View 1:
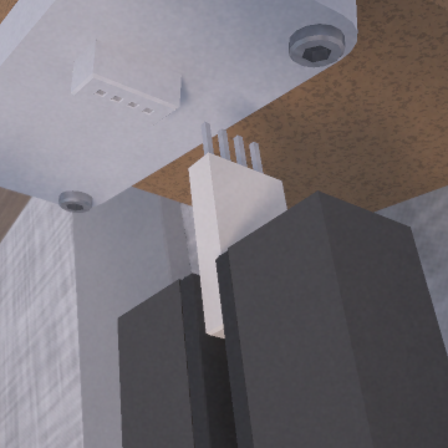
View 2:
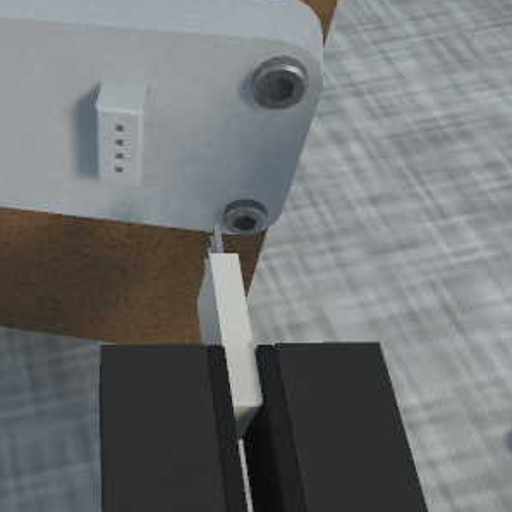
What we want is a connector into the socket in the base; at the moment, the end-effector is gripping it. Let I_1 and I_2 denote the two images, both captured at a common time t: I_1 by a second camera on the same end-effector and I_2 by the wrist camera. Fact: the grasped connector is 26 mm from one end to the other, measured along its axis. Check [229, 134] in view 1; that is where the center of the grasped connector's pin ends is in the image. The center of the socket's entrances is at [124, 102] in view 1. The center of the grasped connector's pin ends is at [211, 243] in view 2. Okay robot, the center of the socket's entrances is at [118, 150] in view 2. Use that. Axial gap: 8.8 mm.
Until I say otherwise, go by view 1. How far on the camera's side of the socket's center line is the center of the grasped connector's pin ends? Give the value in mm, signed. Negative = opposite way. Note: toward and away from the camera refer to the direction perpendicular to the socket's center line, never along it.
+8.3

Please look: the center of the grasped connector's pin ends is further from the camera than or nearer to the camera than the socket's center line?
nearer

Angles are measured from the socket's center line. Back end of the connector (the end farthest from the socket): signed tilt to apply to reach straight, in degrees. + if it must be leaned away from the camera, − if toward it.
9°

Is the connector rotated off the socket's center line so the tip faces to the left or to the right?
left

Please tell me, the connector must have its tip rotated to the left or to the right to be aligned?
To the right.
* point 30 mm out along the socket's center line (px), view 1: [105, 314]
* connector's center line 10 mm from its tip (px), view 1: [240, 204]
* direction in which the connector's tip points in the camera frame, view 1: [-0.01, -0.85, 0.53]
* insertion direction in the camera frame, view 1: [0.10, -0.92, 0.38]
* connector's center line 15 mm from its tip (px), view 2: [224, 338]
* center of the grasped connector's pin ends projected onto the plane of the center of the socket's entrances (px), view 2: [216, 196]
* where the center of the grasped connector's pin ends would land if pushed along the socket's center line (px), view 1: [231, 72]

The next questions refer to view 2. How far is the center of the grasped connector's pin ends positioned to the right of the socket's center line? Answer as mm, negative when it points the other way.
+14.7

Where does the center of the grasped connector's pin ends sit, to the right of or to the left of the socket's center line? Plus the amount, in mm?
14.7 mm right
